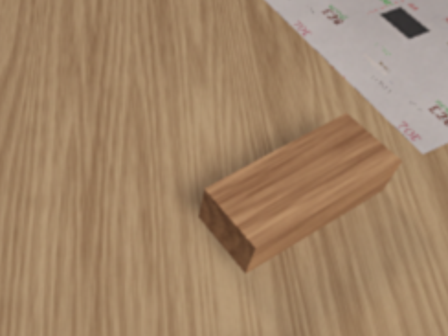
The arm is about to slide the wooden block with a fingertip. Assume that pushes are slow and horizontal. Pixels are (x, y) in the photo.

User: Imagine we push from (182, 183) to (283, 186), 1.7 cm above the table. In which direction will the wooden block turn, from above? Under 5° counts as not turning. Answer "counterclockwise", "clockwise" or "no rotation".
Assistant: counterclockwise
